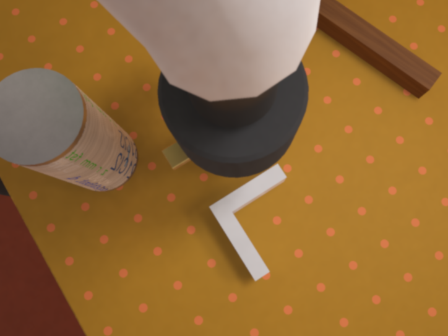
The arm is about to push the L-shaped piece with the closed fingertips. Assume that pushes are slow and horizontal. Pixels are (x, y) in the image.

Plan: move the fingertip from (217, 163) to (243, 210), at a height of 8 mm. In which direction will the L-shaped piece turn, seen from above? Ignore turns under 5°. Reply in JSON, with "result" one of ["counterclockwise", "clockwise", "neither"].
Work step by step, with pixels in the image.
In the image, it goes mostly down.
The center of mass is at (246, 217).
The push's line passes through the center of mass.
Pushing down, through the center of mass, slides it with almost no turn.
Answer: {"result": "neither"}
